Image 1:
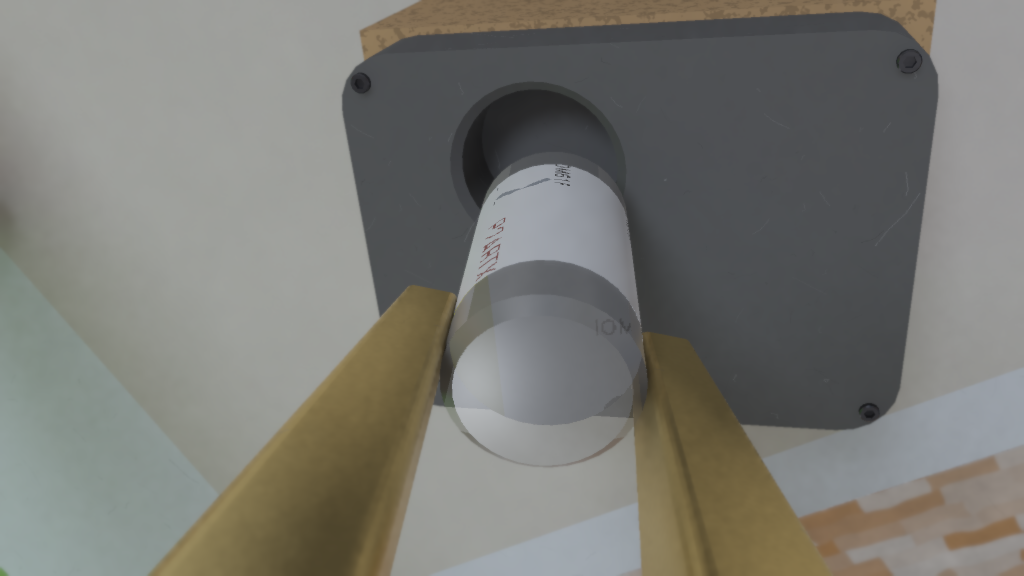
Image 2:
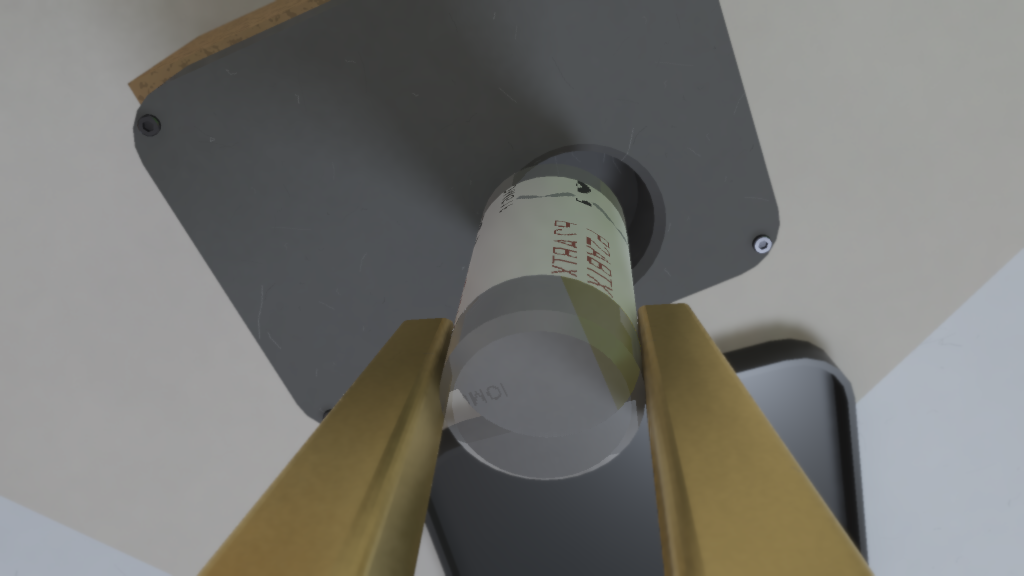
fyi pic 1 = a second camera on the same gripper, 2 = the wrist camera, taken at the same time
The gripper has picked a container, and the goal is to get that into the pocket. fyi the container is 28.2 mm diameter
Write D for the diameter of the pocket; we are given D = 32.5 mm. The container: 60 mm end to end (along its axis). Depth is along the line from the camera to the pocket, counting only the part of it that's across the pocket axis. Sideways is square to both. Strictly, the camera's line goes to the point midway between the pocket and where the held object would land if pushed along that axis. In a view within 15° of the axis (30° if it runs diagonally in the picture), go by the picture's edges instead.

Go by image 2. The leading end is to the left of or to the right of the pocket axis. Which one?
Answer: Left
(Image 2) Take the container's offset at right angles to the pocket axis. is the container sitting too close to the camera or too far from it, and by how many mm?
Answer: too close to the camera, 6.3 mm
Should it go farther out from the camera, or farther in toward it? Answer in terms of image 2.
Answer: Farther out from the camera, 6.3 mm.
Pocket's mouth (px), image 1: (536, 171)
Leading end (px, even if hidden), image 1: (553, 217)
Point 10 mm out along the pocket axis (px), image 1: (525, 188)
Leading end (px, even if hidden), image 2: (553, 228)
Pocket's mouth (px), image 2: (580, 228)
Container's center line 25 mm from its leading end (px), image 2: (549, 287)
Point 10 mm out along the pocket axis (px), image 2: (588, 247)
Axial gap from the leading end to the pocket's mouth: 9.1 mm
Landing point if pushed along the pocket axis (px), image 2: (547, 212)
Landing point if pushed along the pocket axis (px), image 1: (562, 200)
